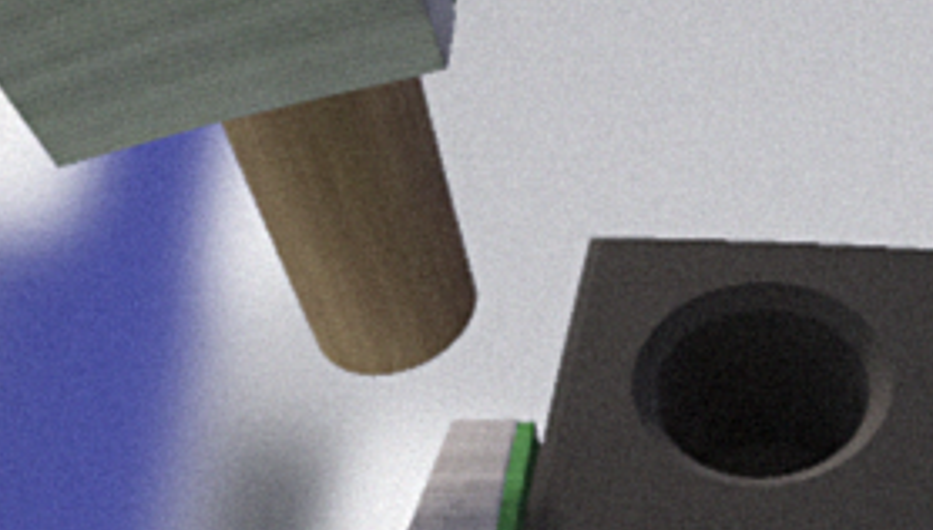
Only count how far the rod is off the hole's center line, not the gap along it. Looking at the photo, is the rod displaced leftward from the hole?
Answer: Yes
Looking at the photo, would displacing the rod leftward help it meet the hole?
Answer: No
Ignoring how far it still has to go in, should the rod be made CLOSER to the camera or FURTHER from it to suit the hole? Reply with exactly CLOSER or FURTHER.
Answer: CLOSER
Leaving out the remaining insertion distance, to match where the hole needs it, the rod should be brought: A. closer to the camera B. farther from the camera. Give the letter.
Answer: A
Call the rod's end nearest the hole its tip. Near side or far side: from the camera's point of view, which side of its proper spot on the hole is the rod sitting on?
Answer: Far side
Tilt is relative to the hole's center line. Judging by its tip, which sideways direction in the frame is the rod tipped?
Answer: Left
